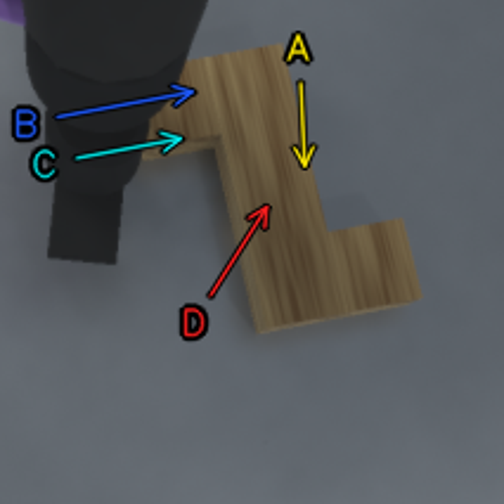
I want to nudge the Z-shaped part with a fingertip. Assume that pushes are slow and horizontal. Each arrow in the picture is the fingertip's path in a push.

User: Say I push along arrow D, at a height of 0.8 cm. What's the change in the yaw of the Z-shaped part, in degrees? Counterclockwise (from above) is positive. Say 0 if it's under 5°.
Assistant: 12
